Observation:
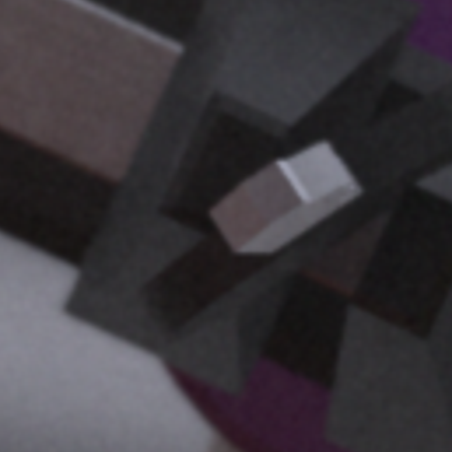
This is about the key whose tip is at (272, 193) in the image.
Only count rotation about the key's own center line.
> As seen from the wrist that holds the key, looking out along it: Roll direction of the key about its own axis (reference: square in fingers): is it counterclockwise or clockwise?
counterclockwise

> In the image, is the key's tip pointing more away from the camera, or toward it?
toward

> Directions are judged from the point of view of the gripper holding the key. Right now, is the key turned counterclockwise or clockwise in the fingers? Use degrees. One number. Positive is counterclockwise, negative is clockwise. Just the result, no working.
+31

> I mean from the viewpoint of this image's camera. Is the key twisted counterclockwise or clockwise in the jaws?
clockwise

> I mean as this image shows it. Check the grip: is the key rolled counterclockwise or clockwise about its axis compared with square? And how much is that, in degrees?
31 degrees clockwise
